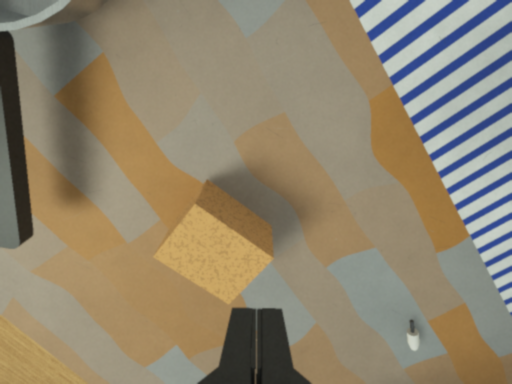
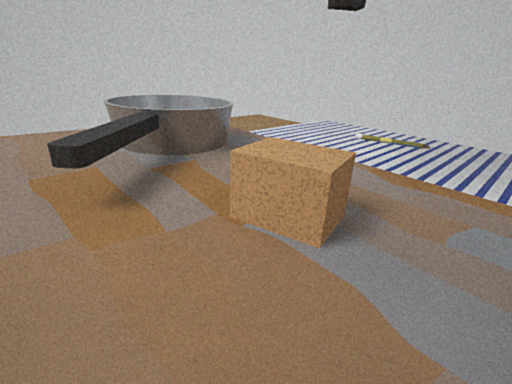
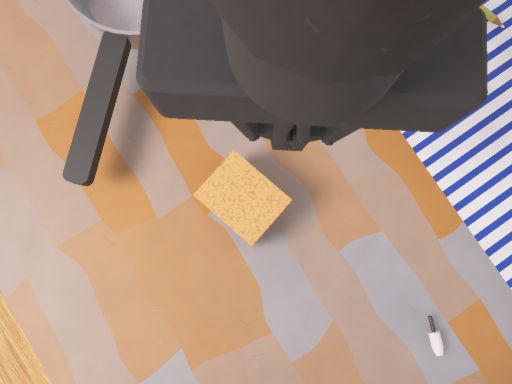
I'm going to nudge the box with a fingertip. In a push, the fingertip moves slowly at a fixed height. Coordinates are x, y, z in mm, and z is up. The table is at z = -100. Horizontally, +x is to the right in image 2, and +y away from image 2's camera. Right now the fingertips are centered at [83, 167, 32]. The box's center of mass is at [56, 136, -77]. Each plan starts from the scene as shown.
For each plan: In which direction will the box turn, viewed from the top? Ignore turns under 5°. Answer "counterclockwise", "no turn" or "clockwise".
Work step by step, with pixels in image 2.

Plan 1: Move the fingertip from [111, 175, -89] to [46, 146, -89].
Center of mass: [291, 185]
Path: [350, 183] to [274, 194]
Looking along the push, its line passes 14 mm right of the center of mass.
Pushing on the right turns it counterclockwise.
Answer: counterclockwise

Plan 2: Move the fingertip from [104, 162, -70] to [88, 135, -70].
Center of mass: [291, 185]
Path: [352, 166] to [339, 178]
Looking along the push, its line passes 27 mm left of the center of mass.
Pushing on the left turns it clockwise.
Answer: clockwise

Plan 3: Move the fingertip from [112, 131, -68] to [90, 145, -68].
Center of mass: [291, 185]
Path: [379, 179] to [339, 171]
Looking along the push, its line passes 25 mm right of the center of mass.
Pushing on the right turns it counterclockwise.
Answer: counterclockwise

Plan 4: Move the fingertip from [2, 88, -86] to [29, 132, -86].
Center of mass: [291, 185]
Path: [197, 230] to [250, 197]
Looking along the push, its line passes 22 mm left of the center of mass.
Pushing on the left turns it clockwise.
Answer: clockwise

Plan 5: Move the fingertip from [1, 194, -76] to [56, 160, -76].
Center of mass: [291, 185]
Path: [218, 155] to [287, 171]
Looking along the push, its line passes 21 mm left of the center of mass.
Pushing on the left turns it clockwise.
Answer: clockwise

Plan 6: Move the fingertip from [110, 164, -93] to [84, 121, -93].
Center of mass: [291, 185]
Path: [353, 194] to [333, 219]
Looking along the push, its line passes 31 mm left of the center of mass.
Pushing on the left turns it clockwise.
Answer: clockwise
